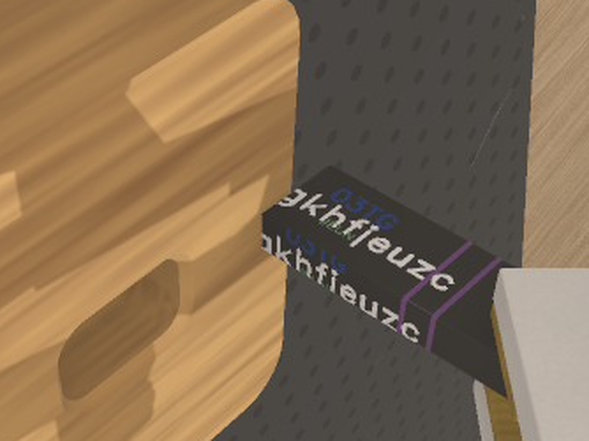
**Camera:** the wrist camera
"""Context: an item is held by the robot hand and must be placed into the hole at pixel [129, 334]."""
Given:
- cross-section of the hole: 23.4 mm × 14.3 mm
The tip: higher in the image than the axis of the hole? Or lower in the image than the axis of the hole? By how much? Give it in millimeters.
28.3 mm higher

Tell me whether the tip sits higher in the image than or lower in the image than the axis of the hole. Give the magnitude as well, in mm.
28.3 mm higher

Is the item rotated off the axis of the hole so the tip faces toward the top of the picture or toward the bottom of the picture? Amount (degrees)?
1° up

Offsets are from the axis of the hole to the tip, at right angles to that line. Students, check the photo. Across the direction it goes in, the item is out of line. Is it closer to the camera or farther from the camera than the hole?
Farther

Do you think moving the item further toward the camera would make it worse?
No

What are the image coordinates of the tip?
(292, 203)

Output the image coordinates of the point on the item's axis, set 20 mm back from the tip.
(398, 265)

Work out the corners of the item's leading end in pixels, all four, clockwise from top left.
(261, 213), (324, 167), (322, 194), (260, 240)

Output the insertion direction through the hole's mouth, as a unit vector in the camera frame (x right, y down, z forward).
[-0.76, -0.49, 0.43]

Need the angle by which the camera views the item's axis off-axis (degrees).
62

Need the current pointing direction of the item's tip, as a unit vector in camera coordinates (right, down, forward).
[-0.74, -0.51, 0.44]

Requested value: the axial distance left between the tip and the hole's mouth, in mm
0.3

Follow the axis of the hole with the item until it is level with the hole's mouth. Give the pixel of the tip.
(291, 202)
